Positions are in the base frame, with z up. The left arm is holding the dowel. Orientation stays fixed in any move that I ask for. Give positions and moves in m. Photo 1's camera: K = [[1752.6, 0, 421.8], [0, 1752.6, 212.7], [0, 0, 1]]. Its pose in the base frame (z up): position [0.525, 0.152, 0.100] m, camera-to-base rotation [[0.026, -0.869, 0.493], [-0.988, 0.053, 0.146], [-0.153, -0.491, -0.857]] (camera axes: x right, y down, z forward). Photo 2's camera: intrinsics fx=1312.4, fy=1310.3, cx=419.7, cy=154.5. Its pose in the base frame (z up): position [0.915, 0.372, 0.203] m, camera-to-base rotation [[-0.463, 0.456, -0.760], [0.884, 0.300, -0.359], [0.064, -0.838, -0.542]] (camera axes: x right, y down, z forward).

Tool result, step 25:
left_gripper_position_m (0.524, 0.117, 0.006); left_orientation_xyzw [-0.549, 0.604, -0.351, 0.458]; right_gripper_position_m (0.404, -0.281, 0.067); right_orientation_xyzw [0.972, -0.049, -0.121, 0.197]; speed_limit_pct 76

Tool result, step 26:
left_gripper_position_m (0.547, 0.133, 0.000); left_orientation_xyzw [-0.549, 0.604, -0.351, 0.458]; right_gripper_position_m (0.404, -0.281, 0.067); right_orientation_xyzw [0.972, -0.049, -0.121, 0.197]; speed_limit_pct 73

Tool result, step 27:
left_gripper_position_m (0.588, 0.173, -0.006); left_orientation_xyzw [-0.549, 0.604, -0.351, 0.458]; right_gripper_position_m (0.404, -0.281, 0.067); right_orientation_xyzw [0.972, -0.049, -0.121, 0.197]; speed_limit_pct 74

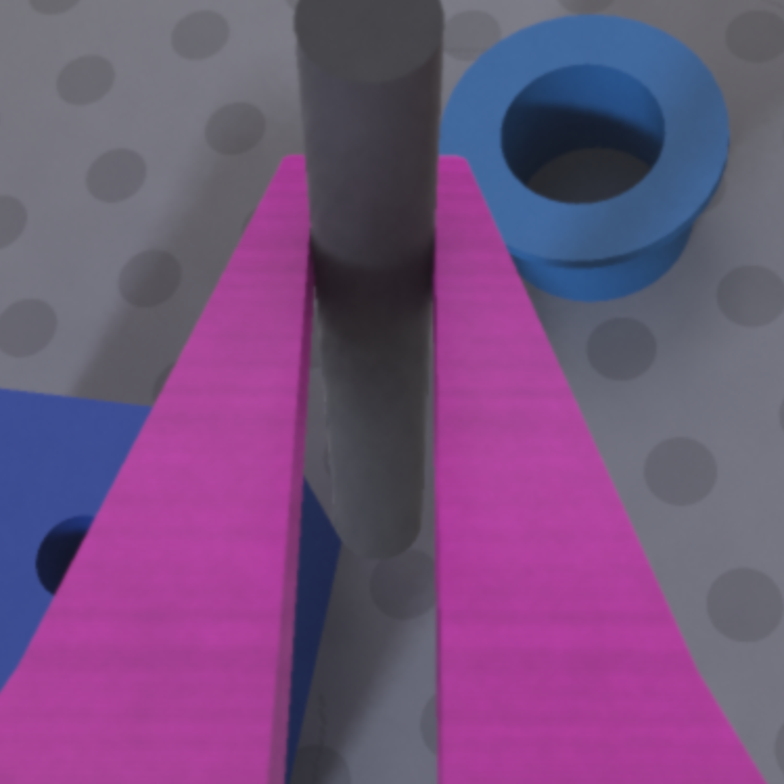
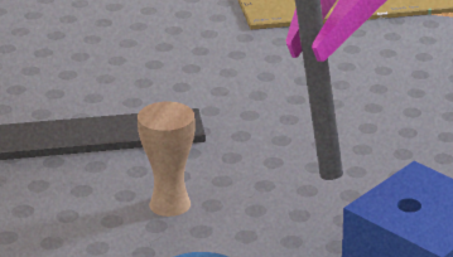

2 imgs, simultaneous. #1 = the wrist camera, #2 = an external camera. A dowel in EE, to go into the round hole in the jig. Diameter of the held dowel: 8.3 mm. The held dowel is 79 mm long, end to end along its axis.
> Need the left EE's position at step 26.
(0.547, 0.133, 0.000)
